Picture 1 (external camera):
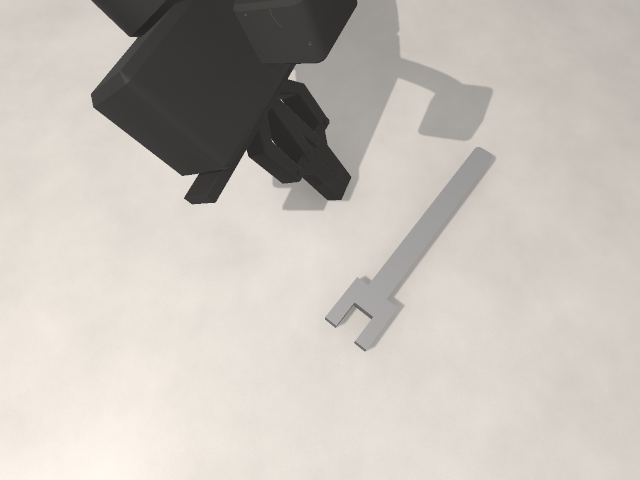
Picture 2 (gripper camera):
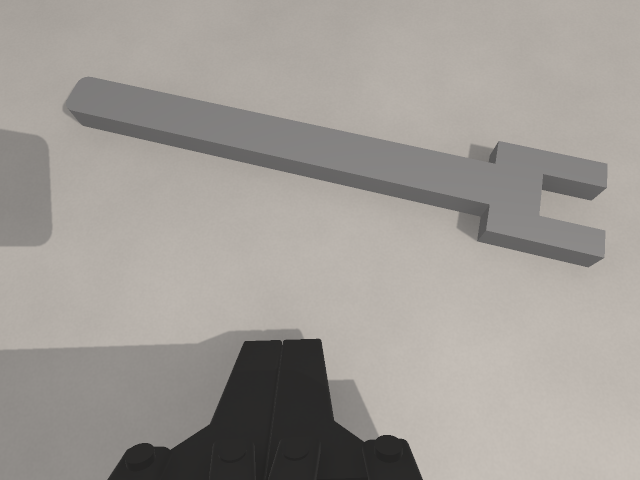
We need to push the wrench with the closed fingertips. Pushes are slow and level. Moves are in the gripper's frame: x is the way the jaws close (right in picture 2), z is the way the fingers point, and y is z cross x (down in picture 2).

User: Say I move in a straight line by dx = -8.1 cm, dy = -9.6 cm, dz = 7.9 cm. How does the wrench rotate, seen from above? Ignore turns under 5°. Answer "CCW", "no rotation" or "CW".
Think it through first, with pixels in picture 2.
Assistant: The push goes from (283, 362) to (55, 12).
In picture 2, it goes mostly up.
The center of mass is at (346, 159).
The push's line passes left of the center of mass.
Pushing up, left of the center of mass, turns it clockwise.
Answer: CW
